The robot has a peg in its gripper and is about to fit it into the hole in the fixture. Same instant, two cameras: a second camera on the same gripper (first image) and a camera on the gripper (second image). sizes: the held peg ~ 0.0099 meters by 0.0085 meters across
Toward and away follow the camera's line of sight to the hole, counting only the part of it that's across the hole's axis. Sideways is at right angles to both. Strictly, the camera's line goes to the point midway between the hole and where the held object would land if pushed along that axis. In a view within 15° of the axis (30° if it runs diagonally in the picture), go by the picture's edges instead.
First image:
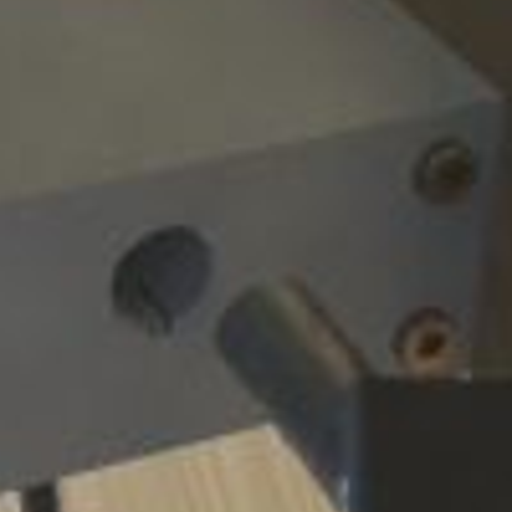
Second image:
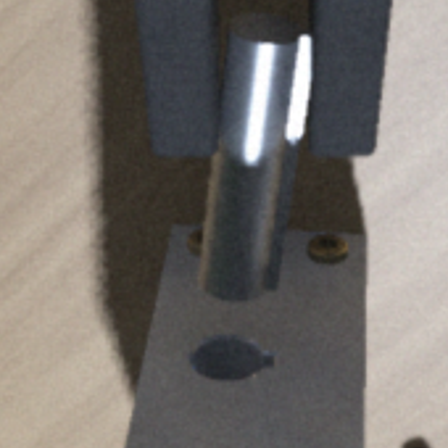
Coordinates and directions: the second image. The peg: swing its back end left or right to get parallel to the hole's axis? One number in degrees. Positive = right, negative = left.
-6

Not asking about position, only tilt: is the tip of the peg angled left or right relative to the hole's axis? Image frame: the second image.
Left

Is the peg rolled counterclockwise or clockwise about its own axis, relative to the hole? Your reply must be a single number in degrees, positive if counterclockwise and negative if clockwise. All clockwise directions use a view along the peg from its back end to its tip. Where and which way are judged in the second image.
4

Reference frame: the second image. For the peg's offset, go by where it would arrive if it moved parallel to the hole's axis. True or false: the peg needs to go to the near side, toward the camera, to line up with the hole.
True
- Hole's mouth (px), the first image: (164,279)
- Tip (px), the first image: (264,322)
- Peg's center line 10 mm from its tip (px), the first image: (326,401)
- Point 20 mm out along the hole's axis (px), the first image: (284,418)
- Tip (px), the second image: (232,282)
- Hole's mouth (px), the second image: (227,356)
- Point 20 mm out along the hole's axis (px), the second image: (229,220)
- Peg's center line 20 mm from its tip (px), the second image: (250,142)
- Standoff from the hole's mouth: 8 mm
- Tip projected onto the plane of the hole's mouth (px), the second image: (231,335)
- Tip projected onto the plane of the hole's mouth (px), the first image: (216,269)

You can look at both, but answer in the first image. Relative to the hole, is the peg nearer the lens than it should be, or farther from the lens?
Farther

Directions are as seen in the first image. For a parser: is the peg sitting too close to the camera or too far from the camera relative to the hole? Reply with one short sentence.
It is too far from the camera.
